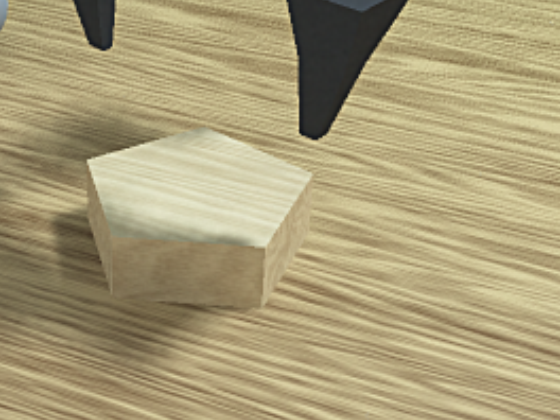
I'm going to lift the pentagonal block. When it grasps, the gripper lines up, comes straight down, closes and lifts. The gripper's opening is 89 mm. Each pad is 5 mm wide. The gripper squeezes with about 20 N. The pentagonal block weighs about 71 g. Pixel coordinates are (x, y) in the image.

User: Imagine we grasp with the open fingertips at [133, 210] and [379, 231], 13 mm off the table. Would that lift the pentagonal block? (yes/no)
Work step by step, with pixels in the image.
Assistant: Way in: a finger hits the pentagonal block at [134, 178].
Answer: no
